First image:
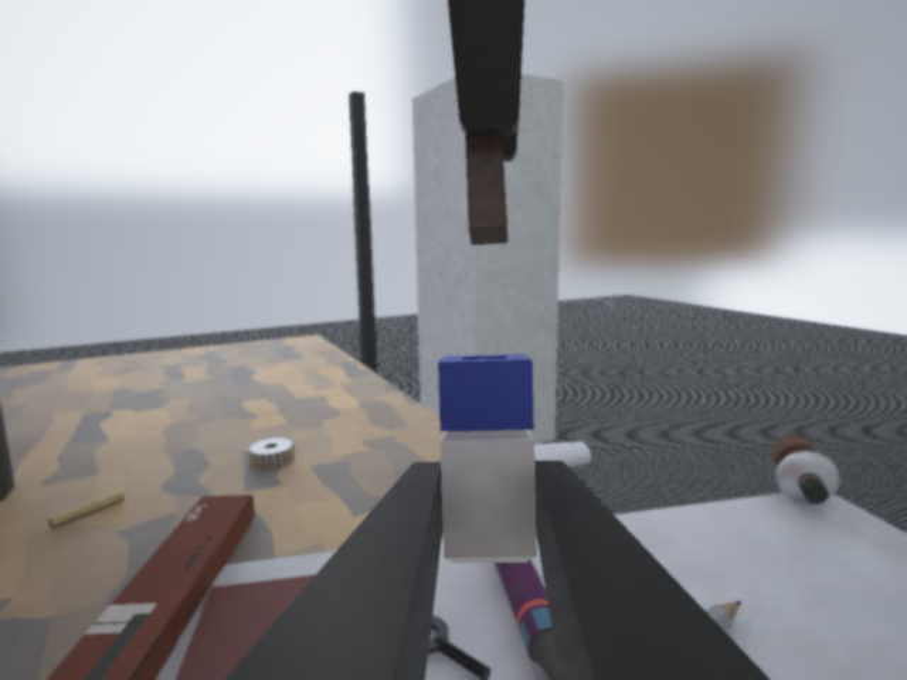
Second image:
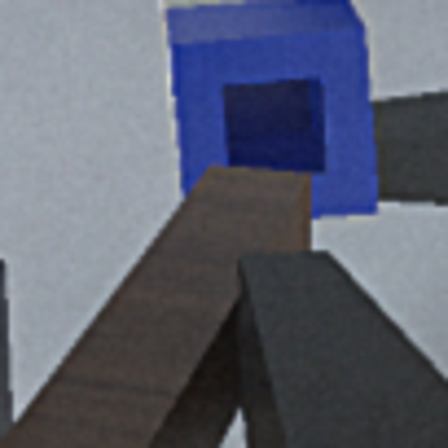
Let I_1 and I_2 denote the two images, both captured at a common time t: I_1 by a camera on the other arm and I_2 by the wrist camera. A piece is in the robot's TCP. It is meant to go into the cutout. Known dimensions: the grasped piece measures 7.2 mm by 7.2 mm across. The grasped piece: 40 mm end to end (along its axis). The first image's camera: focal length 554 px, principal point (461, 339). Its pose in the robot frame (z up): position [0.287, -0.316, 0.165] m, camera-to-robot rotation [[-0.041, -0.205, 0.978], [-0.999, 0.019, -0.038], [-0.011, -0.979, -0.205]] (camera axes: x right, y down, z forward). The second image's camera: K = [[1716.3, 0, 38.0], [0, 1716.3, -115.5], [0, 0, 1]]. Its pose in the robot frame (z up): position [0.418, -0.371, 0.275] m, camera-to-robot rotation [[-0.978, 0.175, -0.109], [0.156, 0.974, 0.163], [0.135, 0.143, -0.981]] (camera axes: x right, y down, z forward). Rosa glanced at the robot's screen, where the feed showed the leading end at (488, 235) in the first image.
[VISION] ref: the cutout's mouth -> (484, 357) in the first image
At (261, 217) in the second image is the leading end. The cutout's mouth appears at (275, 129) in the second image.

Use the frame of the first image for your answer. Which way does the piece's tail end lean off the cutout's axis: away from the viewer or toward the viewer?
away
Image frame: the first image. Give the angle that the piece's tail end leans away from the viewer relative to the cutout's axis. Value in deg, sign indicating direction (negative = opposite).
19
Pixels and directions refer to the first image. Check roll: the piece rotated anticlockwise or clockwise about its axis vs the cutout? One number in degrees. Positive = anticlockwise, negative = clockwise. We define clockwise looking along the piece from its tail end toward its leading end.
-3
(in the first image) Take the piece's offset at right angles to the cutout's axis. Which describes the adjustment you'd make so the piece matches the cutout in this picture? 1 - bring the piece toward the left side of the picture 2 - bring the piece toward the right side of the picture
1
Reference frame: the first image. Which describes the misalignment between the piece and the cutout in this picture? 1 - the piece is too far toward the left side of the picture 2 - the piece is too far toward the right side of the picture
2
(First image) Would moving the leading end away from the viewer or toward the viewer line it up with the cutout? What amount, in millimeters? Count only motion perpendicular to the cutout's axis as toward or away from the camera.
toward, 3.3 mm
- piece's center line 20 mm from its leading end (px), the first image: (484, 146)
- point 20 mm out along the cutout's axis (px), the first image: (481, 249)
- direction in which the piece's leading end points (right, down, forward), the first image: [0.03, 0.95, -0.30]
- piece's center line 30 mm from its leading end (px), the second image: (126, 431)
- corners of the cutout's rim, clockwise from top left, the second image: (222, 86), (321, 78), (328, 172), (229, 180)
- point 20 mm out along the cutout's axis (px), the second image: (303, 218)
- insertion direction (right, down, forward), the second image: [0.03, -0.18, 0.98]
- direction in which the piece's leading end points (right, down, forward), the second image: [0.36, -0.21, 0.91]
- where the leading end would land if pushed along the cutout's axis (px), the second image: (235, 115)
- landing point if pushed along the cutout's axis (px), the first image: (491, 356)
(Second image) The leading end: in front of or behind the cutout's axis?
in front
